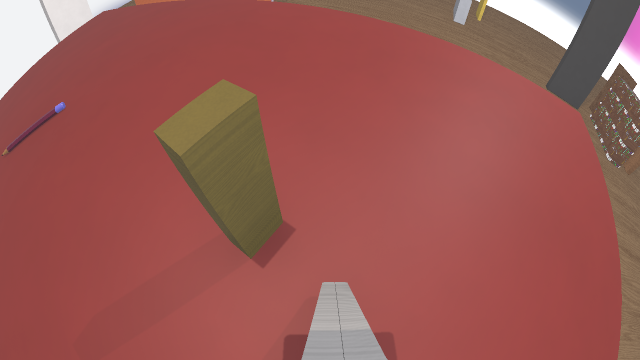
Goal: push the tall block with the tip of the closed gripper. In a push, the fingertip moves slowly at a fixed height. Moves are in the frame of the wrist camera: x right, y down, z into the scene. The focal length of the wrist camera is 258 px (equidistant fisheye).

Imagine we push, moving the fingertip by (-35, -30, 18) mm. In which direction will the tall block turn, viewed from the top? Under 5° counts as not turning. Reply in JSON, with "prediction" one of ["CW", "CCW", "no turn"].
{"prediction": "CCW"}
